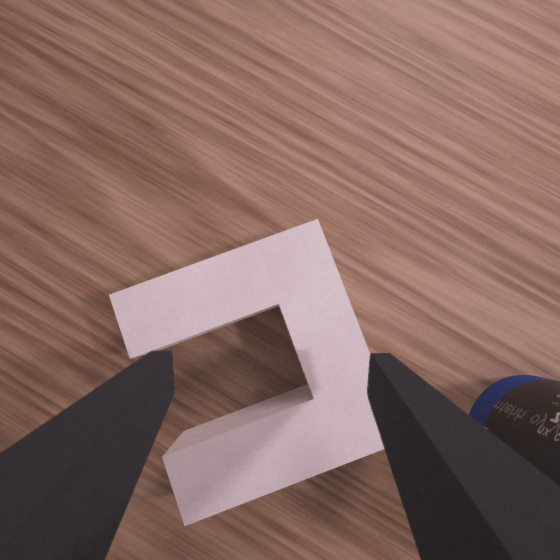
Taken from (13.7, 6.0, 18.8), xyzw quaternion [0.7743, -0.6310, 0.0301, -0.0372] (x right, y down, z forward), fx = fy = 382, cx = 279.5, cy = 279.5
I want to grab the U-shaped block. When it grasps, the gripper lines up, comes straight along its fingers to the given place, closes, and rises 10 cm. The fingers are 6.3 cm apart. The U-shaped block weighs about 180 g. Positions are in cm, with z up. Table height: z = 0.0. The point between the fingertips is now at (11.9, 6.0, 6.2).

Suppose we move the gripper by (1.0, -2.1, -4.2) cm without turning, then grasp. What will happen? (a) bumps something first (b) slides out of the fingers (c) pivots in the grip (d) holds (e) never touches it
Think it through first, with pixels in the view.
Open fingertips: (253, 343) and (398, 345)
Their height above the table: 2.0 cm
Way in: clear.
The fingers overlap it by 1.7 cm from their tips.
Width at the pads: 3.6 cm
Once gripped, the pads press on it head-on.
Weight: about 180 g
Center of mass: (268, 357)
The pads can hold that.
Answer: d
